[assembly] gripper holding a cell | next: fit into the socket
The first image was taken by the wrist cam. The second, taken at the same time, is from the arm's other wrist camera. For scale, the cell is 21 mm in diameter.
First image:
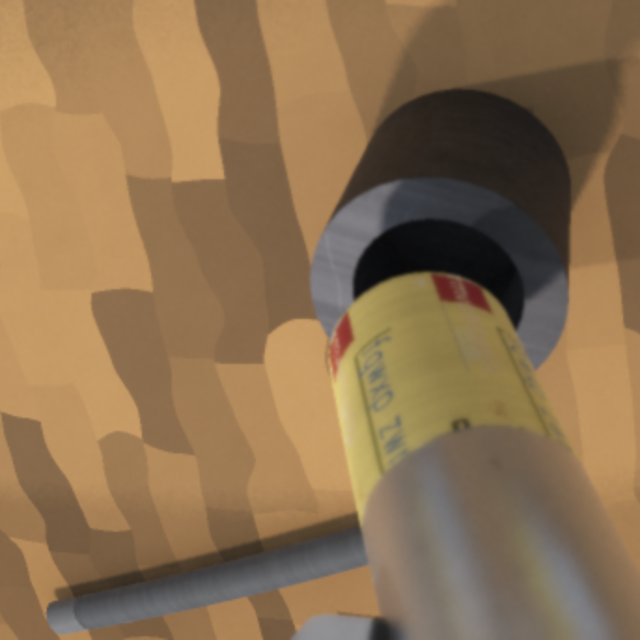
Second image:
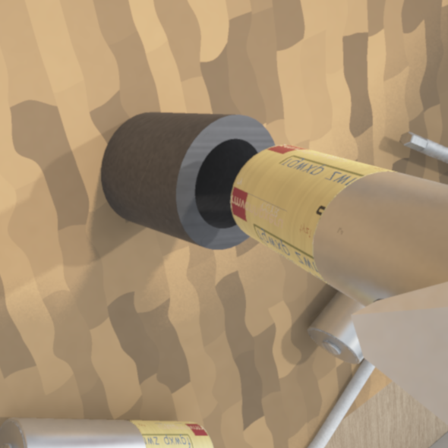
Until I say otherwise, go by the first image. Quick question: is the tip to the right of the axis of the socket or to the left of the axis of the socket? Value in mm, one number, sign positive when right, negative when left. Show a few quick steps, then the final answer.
Tip at [422, 351], socket at [437, 296]
Gap along the axis ≈ 13.3 mm
Pushed straight in, it lands at [436, 295]
Its miss has a component of 1.6 px left
Scale that way ≈ 8.15 px/mm
Offset = 1.6 / 8.15 = 0.2 mm
Answer: -0.2
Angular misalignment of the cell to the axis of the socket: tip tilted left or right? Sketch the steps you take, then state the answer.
Tip at [422, 351]
30 mm back along its center line: [481, 522]
If it were straight, that would be at [378, 525]
The difference has a component of 98.9 px right
At about 11.35 px/mm, that's 98.9 / 11.35 = 8.7 mm
Its rear end leans asin(8.7 / 30) = 17° that way, so its tip points left
Answer: left
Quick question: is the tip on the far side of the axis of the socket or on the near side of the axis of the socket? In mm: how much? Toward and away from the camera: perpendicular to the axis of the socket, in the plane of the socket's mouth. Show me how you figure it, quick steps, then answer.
The first image: tip at [422, 351], socket at [437, 296]
The second image: tip at [275, 193], socket at [230, 184]
Let g be the gap along the axis, d the offset away from the first image's camera, and s the offset to the right in the first image
s ≈ -0.2 mm
In the first image it looks 6.7 mm out along the axis: 0.51 g + 0.86 d = 6.7
In the second image it looks 9.6 mm out along the axis: 0.71 g - 0.13 d - 0.69 s = 9.6
Solving: g = 13.3 mm, d = -0.1 mm
Answer: near side, 0.1 mm
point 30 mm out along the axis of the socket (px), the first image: [401, 440]
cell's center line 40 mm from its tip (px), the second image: [424, 256]
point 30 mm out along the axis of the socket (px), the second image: [345, 206]
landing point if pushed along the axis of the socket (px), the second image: [230, 185]
